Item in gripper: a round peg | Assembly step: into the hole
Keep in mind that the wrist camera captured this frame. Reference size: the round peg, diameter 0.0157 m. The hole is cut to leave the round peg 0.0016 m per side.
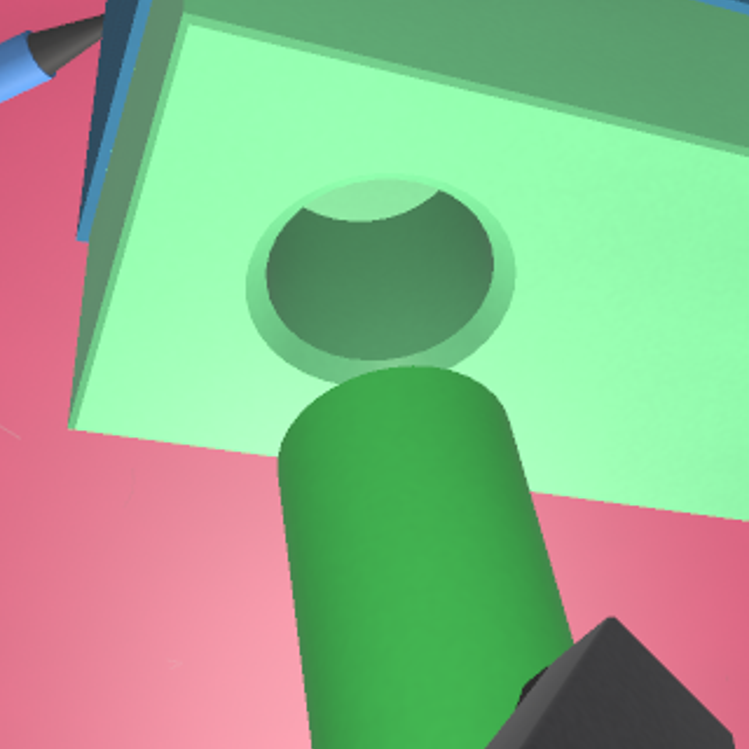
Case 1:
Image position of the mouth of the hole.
(383, 284)

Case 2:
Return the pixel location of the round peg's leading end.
(396, 454)

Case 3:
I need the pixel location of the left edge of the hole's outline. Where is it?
(267, 300)

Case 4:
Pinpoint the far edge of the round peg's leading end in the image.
(406, 532)

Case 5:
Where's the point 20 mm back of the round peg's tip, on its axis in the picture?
(446, 694)

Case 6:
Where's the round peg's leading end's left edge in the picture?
(278, 477)

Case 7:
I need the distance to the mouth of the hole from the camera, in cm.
13.8 cm

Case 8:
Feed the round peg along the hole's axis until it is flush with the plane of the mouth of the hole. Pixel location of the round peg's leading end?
(367, 222)

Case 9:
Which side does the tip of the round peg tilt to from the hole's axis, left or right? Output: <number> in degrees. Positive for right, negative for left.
-3

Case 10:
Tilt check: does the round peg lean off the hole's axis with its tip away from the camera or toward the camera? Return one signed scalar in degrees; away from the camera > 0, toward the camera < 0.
-2

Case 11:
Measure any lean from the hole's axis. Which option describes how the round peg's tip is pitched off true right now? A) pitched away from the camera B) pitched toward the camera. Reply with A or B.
B

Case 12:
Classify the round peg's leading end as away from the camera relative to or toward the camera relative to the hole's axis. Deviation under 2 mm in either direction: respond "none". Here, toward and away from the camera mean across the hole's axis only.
Toward

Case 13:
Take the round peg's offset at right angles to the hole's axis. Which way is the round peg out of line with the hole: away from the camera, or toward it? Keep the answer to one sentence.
It is out of line toward the camera.

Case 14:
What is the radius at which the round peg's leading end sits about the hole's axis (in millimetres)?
6.5 mm
